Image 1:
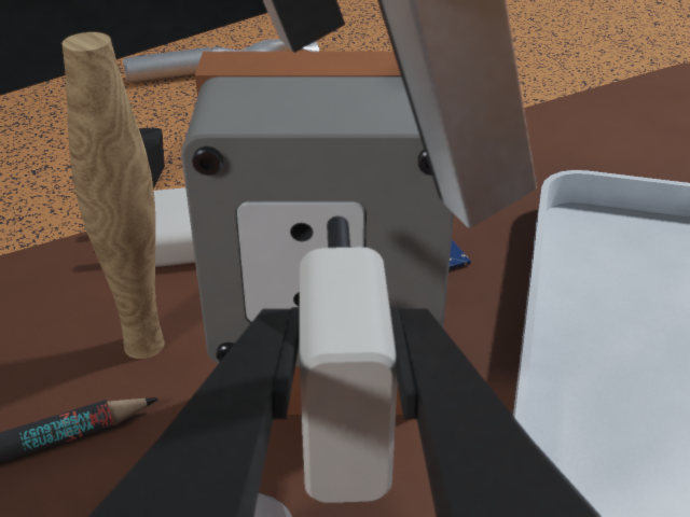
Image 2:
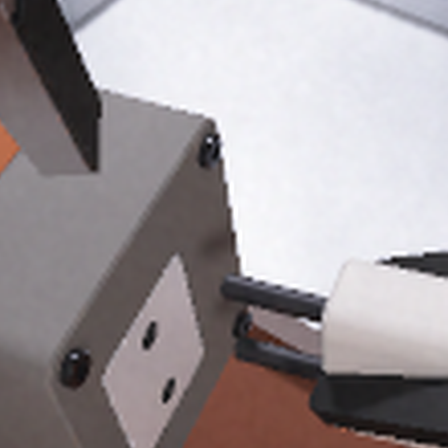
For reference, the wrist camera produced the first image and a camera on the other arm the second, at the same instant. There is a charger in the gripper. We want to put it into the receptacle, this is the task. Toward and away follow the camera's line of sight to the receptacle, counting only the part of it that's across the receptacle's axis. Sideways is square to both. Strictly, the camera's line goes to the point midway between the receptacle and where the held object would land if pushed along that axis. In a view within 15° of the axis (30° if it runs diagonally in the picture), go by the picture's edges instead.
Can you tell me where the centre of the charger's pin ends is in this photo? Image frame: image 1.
[337, 261]
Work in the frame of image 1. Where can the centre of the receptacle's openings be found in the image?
[302, 267]
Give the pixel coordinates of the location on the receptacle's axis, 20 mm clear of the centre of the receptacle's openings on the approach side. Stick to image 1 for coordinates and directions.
[299, 326]
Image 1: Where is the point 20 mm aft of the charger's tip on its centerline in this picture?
[342, 326]
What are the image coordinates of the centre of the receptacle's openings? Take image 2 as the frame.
[159, 364]
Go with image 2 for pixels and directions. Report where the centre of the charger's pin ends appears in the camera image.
[231, 317]
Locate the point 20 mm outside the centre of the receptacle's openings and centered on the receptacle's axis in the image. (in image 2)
[264, 400]
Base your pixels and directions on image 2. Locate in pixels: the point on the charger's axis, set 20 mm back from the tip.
[345, 347]
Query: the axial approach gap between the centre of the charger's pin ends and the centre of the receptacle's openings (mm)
11 mm
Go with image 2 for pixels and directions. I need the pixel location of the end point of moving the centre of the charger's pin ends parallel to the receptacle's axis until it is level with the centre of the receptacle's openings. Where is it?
[170, 297]
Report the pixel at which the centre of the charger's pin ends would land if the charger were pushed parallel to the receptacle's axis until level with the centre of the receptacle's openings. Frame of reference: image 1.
[338, 229]
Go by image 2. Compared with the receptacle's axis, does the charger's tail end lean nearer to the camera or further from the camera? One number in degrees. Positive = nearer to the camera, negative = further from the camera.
-1
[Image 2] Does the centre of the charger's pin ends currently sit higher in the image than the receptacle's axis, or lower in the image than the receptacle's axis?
higher
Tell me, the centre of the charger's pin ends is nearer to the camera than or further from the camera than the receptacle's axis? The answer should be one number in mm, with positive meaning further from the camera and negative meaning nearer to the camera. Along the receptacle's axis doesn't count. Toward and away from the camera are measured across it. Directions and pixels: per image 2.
-5
